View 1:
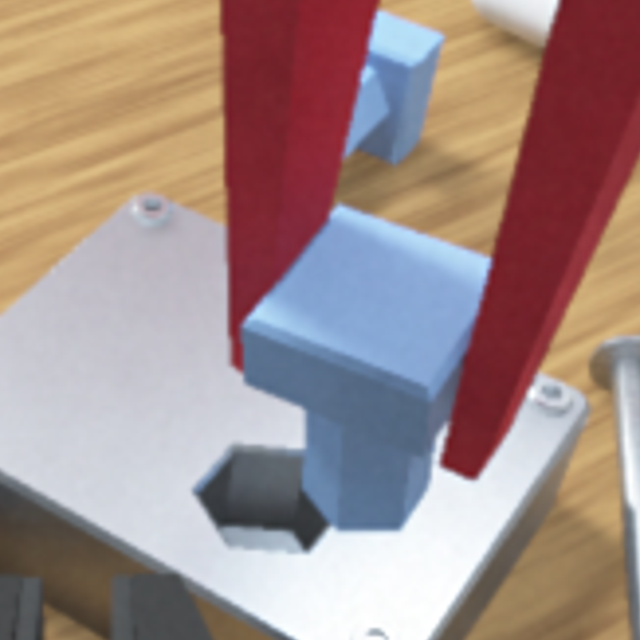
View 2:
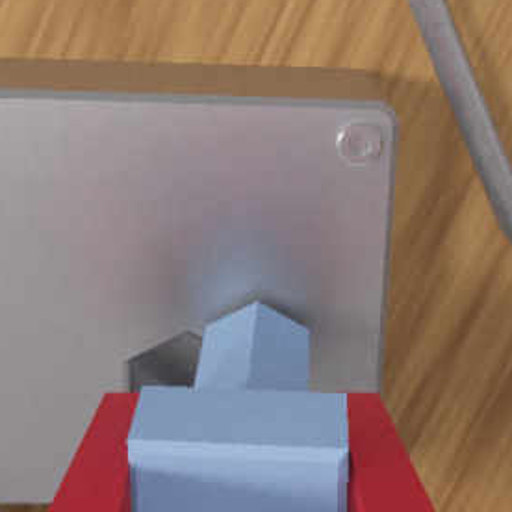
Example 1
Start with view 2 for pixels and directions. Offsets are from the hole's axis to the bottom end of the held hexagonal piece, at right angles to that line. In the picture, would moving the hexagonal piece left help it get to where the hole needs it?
Yes
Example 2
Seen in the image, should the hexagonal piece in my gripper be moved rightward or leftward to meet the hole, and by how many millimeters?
Leftward, 9.8 mm
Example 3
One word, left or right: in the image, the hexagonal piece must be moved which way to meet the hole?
left
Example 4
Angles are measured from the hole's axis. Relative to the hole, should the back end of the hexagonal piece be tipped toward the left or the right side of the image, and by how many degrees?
Toward the right side, 4 degrees
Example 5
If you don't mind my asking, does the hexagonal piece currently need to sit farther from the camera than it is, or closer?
farther
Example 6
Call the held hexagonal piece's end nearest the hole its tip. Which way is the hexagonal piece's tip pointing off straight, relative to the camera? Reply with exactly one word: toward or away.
toward
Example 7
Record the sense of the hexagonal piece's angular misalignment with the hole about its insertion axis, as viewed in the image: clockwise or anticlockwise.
anticlockwise
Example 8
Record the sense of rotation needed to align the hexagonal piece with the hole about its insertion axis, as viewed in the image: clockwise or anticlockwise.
clockwise
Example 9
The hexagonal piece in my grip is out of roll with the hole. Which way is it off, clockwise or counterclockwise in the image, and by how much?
Counterclockwise, by 2°.
